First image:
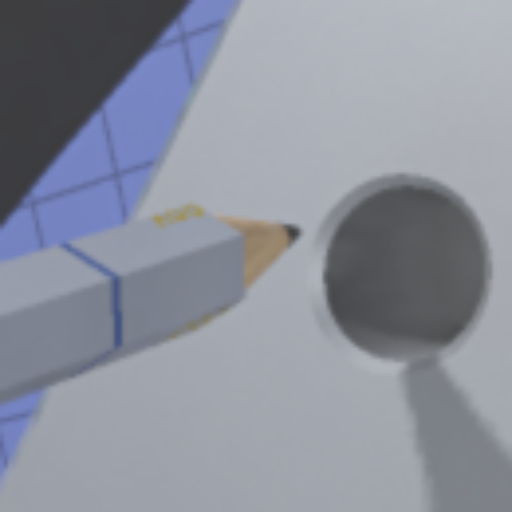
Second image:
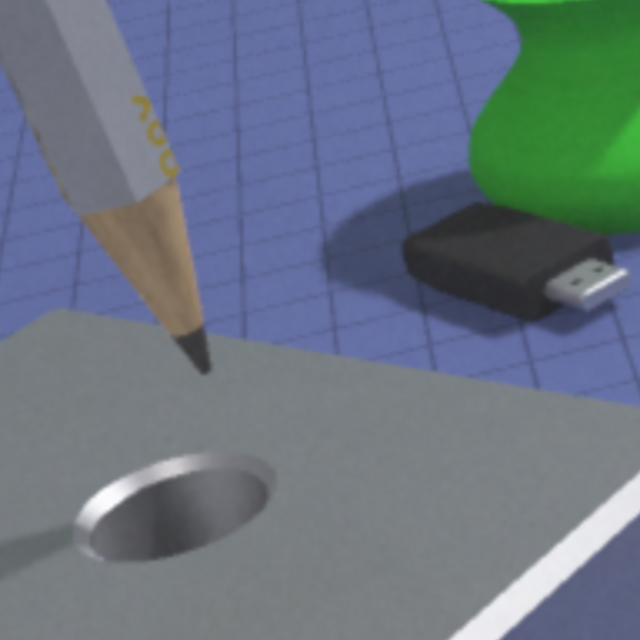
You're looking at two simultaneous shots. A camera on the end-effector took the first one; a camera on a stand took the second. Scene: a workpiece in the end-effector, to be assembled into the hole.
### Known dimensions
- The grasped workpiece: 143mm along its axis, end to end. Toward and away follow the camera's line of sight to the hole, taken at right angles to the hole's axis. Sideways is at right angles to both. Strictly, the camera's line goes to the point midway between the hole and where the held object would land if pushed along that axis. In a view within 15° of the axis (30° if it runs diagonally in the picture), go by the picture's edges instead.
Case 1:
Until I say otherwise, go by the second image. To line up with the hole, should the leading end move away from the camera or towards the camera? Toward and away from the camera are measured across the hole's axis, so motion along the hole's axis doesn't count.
Towards
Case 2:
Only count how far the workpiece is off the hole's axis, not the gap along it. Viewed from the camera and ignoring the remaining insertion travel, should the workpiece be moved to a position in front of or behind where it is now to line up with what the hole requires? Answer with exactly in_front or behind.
in_front
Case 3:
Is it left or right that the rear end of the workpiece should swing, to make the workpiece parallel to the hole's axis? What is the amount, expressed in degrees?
Right, 5.2°
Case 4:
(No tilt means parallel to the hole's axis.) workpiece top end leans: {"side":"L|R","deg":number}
{"side":"L","deg":5.2}
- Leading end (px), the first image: (296, 232)
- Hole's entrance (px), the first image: (396, 275)
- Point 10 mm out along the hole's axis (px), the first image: (341, 286)
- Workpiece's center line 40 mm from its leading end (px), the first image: (42, 320)
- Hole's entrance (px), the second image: (175, 505)
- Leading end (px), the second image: (206, 371)
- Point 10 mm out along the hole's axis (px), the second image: (138, 400)
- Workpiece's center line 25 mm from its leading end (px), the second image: (82, 98)
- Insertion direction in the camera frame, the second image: [0.15, 0.86, 0.49]
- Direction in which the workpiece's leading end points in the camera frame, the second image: [0.23, 0.82, 0.52]
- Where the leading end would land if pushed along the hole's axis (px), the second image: (240, 471)
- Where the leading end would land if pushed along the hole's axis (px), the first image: (351, 223)
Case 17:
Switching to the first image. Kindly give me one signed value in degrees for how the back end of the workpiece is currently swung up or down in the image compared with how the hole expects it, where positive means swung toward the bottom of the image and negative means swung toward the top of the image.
+5.0°
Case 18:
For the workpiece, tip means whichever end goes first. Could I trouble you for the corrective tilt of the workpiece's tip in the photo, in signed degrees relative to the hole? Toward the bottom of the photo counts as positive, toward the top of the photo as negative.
+5.0°
